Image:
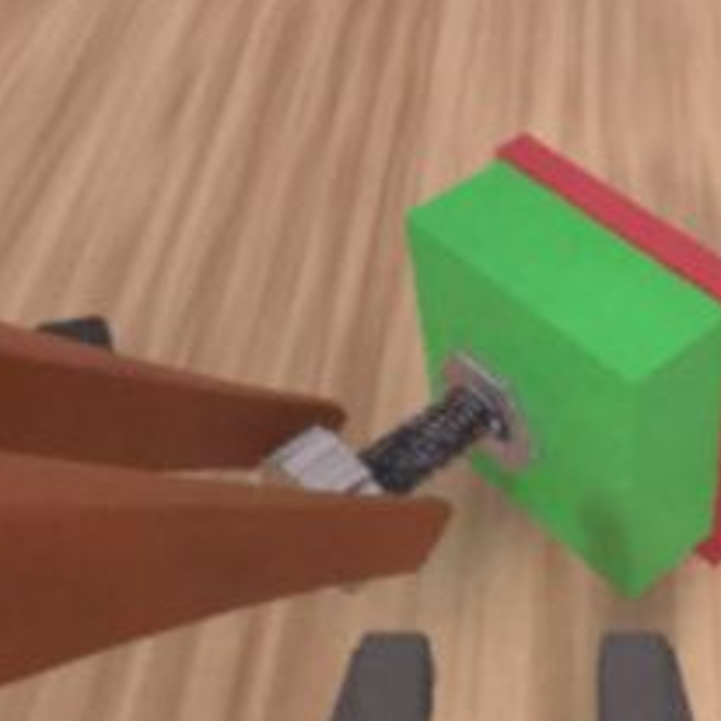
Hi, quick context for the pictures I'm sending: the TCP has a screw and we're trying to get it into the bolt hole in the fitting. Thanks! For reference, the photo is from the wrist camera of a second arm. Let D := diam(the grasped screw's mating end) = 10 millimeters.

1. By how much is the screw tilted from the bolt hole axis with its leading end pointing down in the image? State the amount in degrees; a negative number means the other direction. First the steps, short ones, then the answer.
Leading end at (480, 407)
20 mm back along its center line: (376, 479)
If it were straight, that would be at (376, 479)
The difference has a component of 0.2 px up in the image
At about 6.79 px/mm, that's 0.2 / 6.79 = 0.0 mm
Its tail end leans asin(0.0 / 20) = 0° that way
Answer: 0
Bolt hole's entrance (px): (482, 415)
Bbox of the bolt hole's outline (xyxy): [458, 383, 506, 445]
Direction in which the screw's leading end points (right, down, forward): [0.70, -0.49, 0.52]
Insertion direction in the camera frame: [0.70, -0.49, 0.52]
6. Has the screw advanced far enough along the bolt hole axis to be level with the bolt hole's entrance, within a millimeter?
Yes
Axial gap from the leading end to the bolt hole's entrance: 0.2 mm
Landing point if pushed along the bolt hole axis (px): (481, 406)
